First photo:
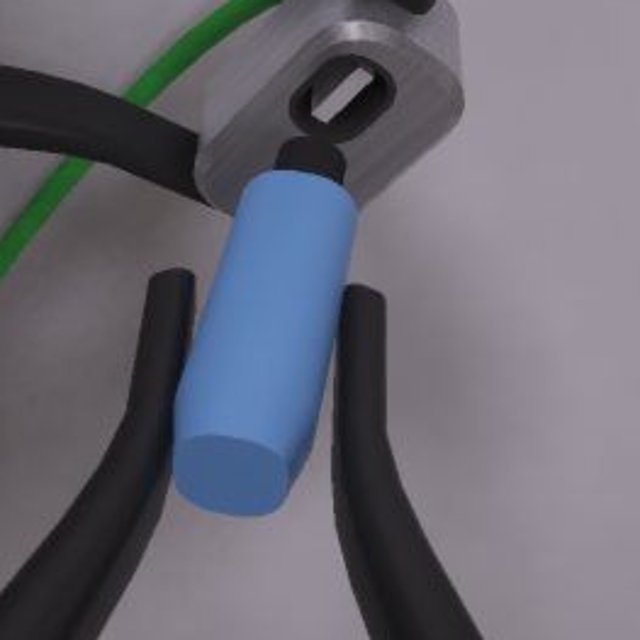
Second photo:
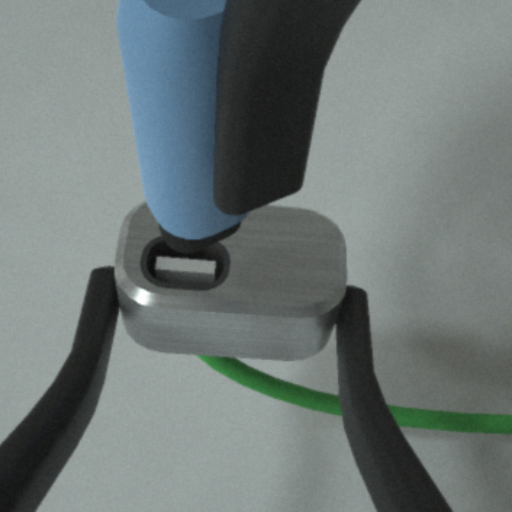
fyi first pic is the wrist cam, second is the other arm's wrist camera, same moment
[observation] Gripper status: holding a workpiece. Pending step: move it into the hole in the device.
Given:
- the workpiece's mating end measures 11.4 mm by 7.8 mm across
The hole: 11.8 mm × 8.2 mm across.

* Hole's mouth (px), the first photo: (341, 100)
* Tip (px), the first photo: (310, 177)
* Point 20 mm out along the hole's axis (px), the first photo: (337, 217)
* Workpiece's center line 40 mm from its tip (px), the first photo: (238, 446)
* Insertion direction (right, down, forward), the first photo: [-0.01, -0.75, 0.66]
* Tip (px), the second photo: (200, 222)
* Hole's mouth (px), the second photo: (185, 262)
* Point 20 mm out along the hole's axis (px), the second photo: (183, 176)
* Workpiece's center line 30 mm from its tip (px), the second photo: (196, 78)
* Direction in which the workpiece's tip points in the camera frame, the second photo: [-0.12, 0.39, 0.91]
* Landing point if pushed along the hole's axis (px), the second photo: (200, 275)
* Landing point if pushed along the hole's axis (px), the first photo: (314, 103)

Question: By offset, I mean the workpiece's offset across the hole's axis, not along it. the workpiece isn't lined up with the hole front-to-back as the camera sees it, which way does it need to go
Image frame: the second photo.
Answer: back, away from the camera

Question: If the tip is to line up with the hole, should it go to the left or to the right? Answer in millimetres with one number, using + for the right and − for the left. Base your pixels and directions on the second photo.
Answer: -2

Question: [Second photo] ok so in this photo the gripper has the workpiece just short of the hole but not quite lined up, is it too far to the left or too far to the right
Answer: too far to the right

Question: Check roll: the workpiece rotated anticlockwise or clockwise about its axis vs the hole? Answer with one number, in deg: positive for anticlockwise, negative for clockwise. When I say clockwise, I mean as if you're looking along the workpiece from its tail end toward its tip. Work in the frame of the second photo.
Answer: 33

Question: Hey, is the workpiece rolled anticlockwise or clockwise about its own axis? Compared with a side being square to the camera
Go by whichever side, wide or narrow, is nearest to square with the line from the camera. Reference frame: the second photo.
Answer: Anticlockwise

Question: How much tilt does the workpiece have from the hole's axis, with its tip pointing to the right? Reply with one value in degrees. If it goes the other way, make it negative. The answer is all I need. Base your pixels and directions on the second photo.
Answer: 1

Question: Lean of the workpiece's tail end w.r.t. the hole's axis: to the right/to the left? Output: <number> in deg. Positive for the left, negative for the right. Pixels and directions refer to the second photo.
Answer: 1

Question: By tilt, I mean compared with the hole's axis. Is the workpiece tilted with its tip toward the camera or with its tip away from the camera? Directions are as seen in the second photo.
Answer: It's tilted 9° with its tip away from the camera.
